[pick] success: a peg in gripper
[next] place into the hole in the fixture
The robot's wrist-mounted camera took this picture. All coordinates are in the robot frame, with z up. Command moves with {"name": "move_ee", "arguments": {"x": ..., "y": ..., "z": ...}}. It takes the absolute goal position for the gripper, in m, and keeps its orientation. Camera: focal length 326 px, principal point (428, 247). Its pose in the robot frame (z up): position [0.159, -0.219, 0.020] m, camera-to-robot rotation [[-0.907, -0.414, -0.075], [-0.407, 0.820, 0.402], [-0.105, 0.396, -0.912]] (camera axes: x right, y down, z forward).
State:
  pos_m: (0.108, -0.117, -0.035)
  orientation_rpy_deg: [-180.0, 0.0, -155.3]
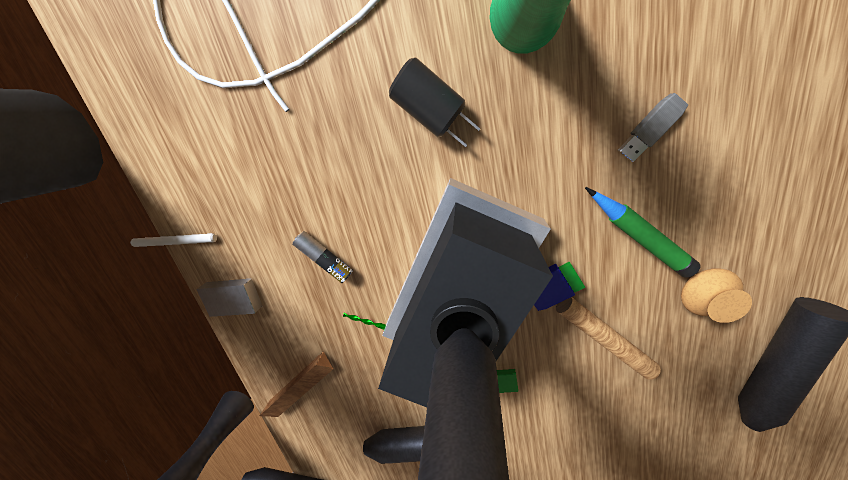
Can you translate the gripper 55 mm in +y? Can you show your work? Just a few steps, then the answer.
Now at (0.108, -0.117, -0.035)
Move by (0.000, 0.055, 0.000)
x: 0.108 + 0.000 = 0.108
y: -0.117 + 0.055 = -0.062
z: -0.035 + 0.000 = -0.035
Answer: {"name": "move_ee", "arguments": {"x": 0.108, "y": -0.062, "z": -0.035}}

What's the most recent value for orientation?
[-180.0, 0.0, -155.3]

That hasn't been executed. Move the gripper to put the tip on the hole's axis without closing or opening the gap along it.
{"name": "move_ee", "arguments": {"x": 0.108, "y": -0.117, "z": -0.035}}
